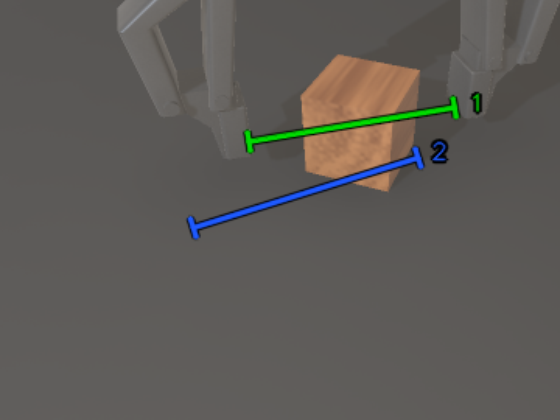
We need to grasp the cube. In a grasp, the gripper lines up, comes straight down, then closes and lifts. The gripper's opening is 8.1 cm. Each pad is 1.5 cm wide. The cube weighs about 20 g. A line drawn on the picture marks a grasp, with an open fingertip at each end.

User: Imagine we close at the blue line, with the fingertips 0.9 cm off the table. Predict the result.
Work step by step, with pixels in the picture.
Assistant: Open fingertips: (193, 227) and (418, 157)
Way in: clear.
The fingers overlap it by 2.3 cm from their tips.
They only catch its edge, so the first finger pushes it aside.
Answer: A finger catches its edge, and pushes it aside.
